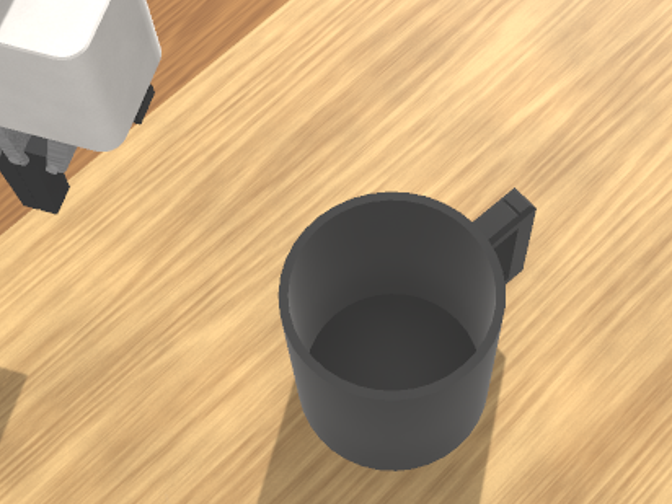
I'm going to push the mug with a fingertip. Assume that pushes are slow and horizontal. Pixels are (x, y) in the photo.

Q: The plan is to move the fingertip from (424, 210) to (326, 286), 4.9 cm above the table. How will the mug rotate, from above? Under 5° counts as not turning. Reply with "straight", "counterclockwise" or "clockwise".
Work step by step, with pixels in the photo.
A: In the photo, it goes mostly left.
The center of mass is at (404, 335). Projected to the push's height, it's at (404, 325).
The push's line passes above the center of mass.
Pushing left, above the center of mass, turns it counterclockwise.
Answer: counterclockwise
